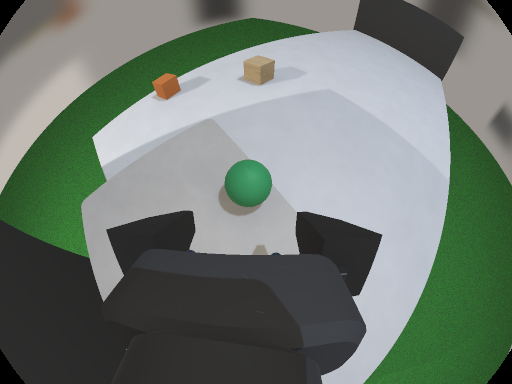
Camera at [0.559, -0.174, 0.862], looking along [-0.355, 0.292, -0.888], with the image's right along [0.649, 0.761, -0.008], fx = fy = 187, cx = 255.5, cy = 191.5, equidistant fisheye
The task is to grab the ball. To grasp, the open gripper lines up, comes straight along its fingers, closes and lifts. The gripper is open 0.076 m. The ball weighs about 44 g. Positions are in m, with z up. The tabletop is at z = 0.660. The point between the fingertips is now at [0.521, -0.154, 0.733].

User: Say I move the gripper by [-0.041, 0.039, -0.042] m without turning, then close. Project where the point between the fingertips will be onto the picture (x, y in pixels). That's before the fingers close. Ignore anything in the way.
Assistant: [251, 183]

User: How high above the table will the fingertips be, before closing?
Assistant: 0.031 m

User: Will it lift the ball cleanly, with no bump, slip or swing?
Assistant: Yes

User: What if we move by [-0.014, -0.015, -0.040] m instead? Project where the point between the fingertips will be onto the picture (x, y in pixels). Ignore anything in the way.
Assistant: [225, 234]

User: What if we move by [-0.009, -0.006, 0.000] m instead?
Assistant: [230, 218]

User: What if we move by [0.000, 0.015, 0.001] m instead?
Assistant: [260, 209]

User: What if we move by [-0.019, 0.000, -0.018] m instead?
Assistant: [231, 212]

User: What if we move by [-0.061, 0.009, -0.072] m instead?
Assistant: [222, 199]

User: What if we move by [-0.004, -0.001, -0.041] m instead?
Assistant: [243, 233]

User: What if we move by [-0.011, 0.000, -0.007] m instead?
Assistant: [236, 215]

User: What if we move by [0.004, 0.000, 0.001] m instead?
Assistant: [247, 226]
